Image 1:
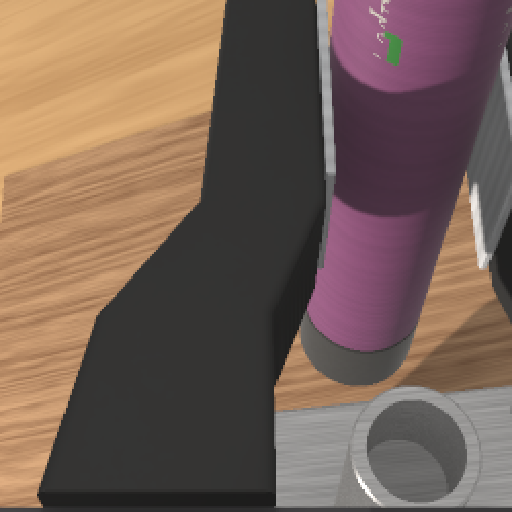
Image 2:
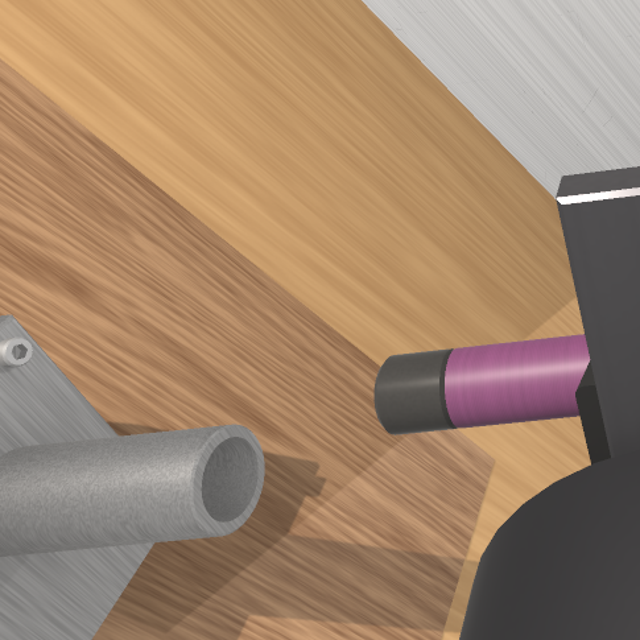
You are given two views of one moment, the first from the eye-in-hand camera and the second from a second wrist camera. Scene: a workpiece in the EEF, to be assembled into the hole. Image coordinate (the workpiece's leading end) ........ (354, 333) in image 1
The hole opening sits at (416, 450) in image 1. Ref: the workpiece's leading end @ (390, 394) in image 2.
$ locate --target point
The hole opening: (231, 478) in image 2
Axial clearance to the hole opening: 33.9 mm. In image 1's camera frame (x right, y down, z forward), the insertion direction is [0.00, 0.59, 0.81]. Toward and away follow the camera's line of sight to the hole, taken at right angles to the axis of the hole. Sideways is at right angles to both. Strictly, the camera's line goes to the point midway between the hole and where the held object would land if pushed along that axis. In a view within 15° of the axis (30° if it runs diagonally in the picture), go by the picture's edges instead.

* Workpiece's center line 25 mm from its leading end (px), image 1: (371, 253)
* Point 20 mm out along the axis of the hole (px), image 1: (433, 408)
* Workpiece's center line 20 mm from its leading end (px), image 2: (492, 384)
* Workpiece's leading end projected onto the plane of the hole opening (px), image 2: (221, 412)
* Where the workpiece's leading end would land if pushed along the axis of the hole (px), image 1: (337, 414)
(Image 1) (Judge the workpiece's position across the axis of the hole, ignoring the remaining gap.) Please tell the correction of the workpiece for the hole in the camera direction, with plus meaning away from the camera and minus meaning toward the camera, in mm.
-0.9 mm
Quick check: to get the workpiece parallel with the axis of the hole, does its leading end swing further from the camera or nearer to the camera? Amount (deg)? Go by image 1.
0°
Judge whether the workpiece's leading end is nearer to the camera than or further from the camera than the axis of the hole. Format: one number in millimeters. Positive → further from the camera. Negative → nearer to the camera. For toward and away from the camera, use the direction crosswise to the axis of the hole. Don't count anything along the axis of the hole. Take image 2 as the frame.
-3.9
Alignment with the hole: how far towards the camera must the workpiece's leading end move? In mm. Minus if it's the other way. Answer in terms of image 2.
-3.9
